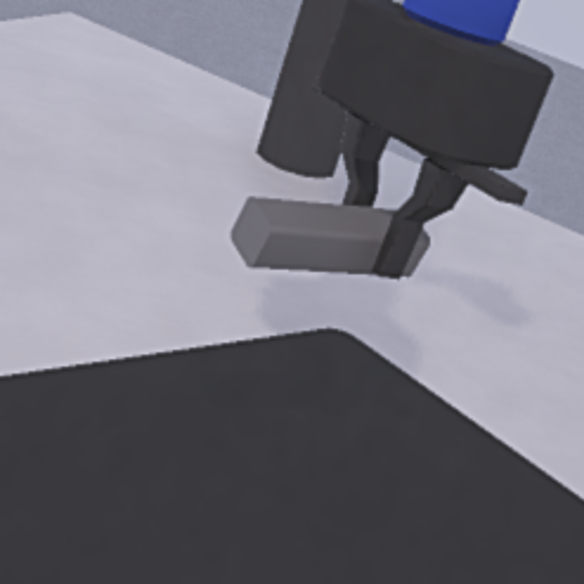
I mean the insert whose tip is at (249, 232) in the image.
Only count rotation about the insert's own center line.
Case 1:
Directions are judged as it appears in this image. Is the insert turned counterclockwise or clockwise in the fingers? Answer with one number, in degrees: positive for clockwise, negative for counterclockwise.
+16

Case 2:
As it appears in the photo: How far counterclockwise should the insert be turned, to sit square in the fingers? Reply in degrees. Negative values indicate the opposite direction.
+16
